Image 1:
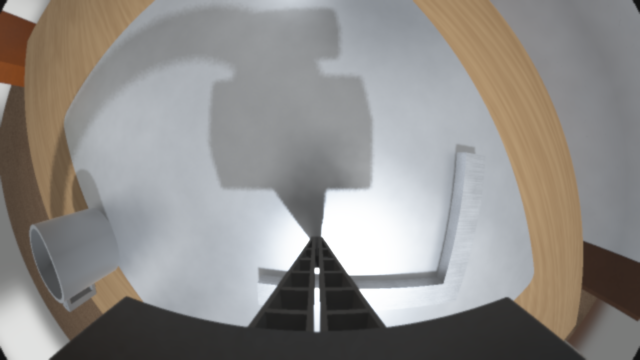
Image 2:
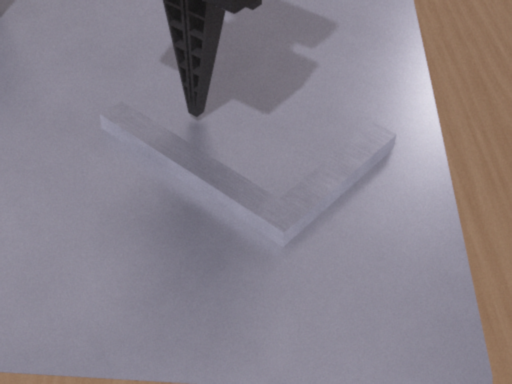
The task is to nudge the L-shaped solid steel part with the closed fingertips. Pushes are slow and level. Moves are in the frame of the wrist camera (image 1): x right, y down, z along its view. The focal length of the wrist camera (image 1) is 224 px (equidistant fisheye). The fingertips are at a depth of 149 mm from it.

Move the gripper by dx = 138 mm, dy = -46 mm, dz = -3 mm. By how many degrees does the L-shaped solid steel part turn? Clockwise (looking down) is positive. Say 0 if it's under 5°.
17

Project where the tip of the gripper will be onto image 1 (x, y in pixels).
(488, 175)

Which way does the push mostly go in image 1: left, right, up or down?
right

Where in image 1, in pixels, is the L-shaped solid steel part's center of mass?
(406, 268)
